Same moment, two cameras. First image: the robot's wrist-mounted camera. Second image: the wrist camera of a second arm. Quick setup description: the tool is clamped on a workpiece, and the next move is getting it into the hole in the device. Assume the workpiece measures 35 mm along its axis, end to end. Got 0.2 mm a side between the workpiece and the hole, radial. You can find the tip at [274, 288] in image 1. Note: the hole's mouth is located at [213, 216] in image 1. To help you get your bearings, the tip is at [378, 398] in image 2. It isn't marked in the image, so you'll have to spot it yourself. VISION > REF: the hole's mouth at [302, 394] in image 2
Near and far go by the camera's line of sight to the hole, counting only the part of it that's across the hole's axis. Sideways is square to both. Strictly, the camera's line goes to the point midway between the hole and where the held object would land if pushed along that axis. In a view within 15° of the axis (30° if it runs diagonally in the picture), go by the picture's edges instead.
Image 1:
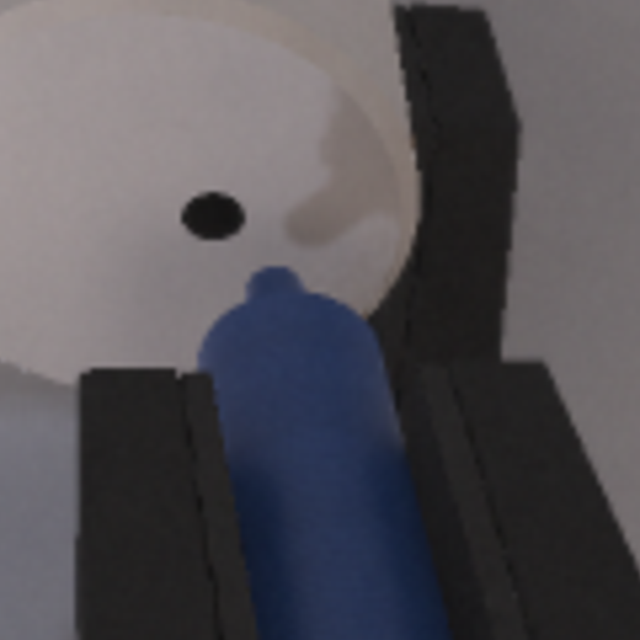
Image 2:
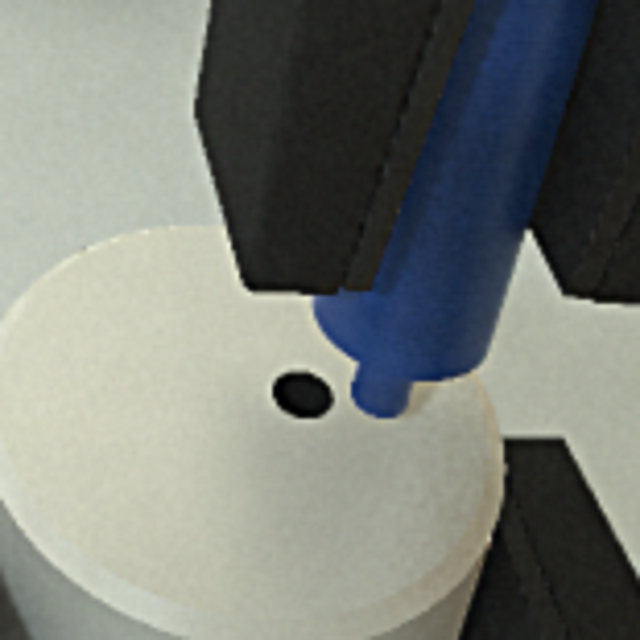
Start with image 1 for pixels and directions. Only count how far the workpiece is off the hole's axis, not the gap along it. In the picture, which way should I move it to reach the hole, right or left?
left
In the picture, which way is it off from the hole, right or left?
right
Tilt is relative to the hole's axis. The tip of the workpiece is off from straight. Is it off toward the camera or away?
away
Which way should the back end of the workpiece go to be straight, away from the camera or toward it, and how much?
Away from the camera, 5 degrees.
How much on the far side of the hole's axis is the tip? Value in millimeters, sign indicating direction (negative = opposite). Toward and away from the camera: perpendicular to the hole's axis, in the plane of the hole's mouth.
3.4
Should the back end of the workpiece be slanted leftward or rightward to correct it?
It should be slanted leftward.
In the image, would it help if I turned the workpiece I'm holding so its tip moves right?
Yes
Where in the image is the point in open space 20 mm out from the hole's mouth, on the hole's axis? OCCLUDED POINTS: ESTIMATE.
[222, 456]
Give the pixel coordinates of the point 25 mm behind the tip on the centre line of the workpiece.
[330, 585]
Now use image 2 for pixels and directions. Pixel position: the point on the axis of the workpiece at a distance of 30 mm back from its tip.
[480, 25]
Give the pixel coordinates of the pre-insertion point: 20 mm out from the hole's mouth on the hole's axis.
[344, 187]
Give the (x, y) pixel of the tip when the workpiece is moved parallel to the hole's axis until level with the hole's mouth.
[371, 428]
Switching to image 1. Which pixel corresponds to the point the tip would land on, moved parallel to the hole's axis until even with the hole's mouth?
[271, 254]
